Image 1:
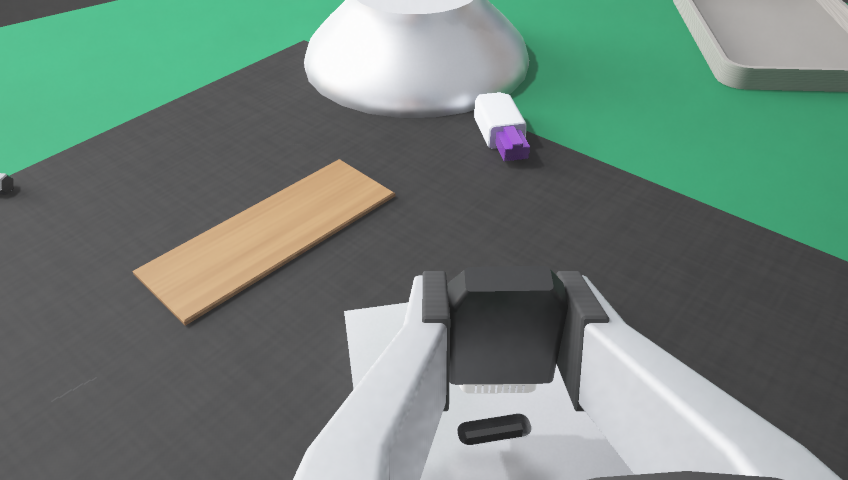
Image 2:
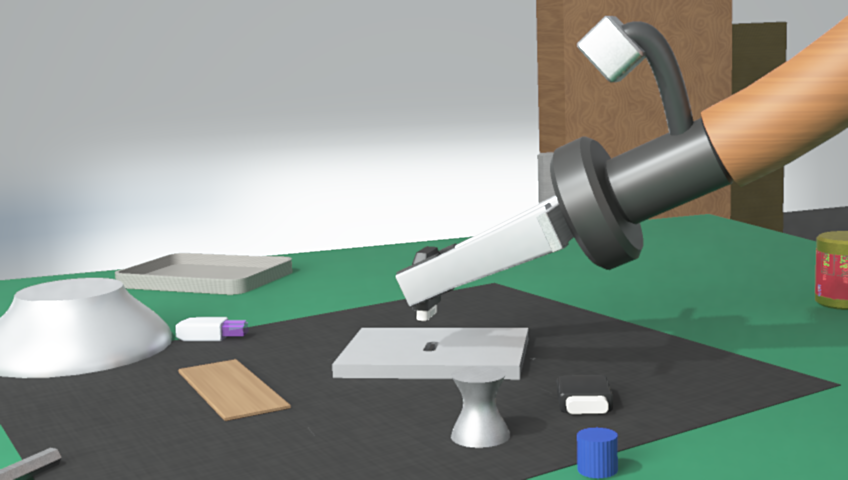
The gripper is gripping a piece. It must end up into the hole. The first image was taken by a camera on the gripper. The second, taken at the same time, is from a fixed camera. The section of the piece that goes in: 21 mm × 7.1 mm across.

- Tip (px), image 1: (497, 382)
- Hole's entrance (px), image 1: (494, 429)
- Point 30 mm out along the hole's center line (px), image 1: (501, 364)
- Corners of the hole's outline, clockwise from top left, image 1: (455, 423), (526, 412), (534, 434), (460, 446)
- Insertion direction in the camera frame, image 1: [0.01, 0.75, 0.66]
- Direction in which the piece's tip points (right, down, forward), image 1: [0.02, 0.71, 0.70]
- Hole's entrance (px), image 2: (431, 346)
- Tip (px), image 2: (426, 315)
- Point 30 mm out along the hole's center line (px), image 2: (429, 299)
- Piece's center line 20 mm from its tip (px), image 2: (426, 284)
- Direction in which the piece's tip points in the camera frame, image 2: [0.00, 0.98, 0.21]
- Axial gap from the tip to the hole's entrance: 19.7 mm
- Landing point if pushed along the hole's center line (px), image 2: (428, 346)
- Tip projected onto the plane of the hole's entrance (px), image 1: (493, 423)
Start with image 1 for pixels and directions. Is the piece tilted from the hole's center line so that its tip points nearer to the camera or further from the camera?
Further
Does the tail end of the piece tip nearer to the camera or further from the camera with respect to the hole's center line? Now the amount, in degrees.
3 degrees nearer
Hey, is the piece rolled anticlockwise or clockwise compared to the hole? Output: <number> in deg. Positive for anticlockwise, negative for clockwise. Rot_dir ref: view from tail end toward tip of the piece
-10
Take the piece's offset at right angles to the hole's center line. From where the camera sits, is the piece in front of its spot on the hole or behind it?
behind
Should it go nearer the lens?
Yes
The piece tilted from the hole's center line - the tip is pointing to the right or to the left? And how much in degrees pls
0 degrees
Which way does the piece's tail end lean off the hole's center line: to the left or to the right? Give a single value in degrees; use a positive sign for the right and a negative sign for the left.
0
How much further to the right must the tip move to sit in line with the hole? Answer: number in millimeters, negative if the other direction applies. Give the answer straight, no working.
0.5
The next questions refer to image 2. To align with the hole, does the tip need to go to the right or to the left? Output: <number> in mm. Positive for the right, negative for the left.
1.9
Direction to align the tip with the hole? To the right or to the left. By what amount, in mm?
1.9 mm right
